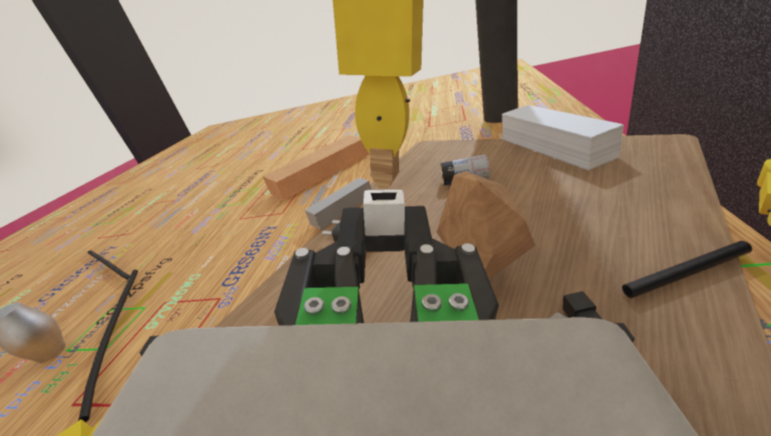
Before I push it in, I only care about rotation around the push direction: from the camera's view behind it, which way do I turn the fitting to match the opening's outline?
Counterclockwise
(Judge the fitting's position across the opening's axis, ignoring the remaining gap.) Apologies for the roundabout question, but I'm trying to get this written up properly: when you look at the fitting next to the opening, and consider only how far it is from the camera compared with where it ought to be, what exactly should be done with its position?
Move it closer to the camera
